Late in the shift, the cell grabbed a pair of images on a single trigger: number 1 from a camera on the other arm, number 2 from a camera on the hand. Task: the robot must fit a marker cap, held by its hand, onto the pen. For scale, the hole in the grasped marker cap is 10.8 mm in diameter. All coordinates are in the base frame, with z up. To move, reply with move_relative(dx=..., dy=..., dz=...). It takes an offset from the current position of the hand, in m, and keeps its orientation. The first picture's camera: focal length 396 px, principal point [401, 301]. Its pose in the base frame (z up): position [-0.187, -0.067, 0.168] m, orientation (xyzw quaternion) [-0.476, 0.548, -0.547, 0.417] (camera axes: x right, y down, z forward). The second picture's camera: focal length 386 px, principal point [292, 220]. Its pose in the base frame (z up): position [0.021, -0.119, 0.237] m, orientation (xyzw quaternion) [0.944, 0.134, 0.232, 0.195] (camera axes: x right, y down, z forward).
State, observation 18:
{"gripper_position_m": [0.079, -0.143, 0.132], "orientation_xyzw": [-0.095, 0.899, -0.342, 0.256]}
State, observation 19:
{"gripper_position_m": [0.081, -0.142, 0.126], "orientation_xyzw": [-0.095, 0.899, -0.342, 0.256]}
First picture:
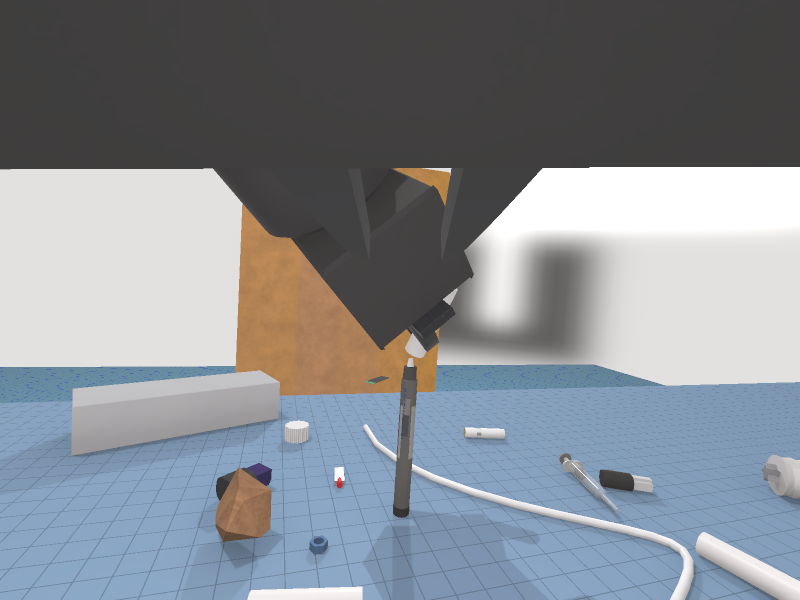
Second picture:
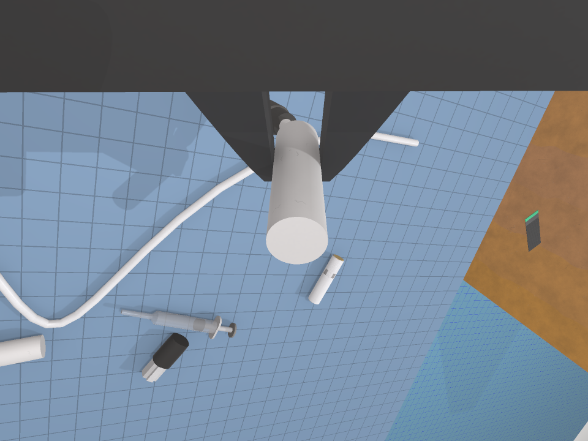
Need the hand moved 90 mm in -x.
move_relative(dx=-0.090, dy=0.000, dz=0.000)

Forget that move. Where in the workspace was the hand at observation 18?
[0.079, -0.143, 0.132]
